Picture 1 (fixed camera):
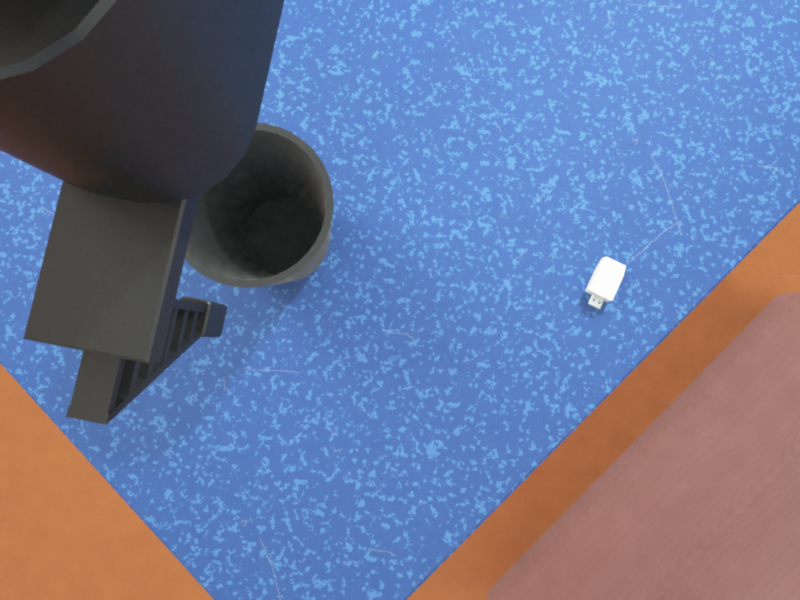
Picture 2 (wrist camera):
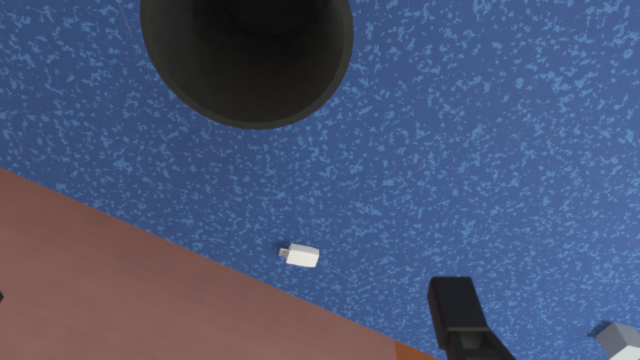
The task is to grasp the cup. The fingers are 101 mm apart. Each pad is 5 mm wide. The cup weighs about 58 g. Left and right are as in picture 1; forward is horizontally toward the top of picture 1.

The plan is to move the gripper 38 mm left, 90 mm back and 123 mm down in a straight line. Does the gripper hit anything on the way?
Yes
